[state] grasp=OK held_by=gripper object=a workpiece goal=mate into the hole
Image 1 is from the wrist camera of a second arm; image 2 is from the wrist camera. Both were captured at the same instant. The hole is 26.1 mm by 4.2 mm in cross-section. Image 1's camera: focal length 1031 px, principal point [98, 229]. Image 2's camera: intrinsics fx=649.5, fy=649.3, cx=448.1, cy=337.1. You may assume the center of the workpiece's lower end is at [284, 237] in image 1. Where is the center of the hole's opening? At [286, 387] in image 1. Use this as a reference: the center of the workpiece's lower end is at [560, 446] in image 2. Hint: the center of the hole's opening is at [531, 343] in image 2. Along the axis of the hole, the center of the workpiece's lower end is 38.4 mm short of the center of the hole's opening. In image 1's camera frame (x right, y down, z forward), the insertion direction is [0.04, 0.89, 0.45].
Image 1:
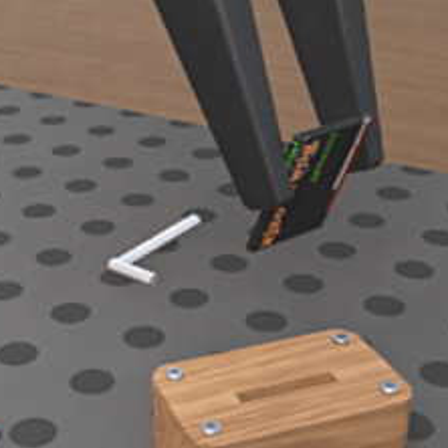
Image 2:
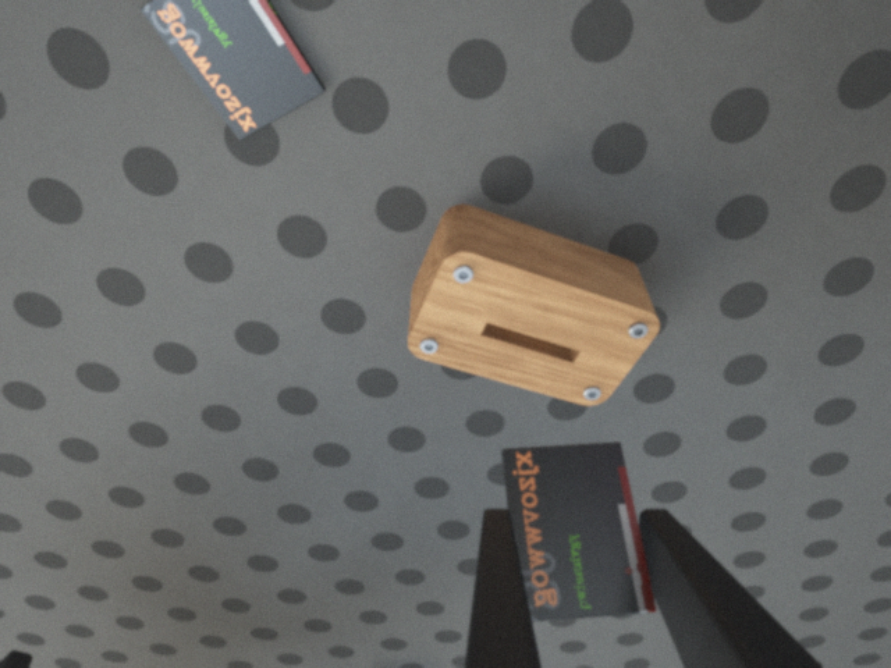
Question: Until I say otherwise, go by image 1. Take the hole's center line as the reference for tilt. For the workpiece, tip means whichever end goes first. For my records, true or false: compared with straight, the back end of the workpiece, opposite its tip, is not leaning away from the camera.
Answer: True

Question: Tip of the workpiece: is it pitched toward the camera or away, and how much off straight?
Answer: Away, 10°

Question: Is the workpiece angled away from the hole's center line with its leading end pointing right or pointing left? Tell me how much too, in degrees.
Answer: Left, 17°

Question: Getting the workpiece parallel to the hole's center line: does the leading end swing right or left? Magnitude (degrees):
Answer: Right, 17°

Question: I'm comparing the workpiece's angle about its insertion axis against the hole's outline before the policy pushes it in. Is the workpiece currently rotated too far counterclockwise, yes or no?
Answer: Yes.

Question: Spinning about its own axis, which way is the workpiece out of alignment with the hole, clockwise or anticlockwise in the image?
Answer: It's out anticlockwise.

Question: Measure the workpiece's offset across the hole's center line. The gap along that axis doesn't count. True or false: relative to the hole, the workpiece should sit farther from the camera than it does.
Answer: False

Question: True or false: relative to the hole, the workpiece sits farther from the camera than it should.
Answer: True
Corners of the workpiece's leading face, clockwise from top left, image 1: [245, 248], [314, 222], [320, 228], [251, 254]
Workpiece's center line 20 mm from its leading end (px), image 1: [315, 170]
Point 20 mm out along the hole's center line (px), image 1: [290, 316]
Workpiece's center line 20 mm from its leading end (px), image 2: [577, 548]
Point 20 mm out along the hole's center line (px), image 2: [539, 399]
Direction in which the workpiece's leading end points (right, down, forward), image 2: [-0.07, -0.86, 0.51]
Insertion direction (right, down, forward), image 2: [0.00, -0.64, 0.77]
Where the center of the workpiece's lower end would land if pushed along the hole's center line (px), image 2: [540, 328]
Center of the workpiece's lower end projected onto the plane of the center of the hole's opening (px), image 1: [277, 375]
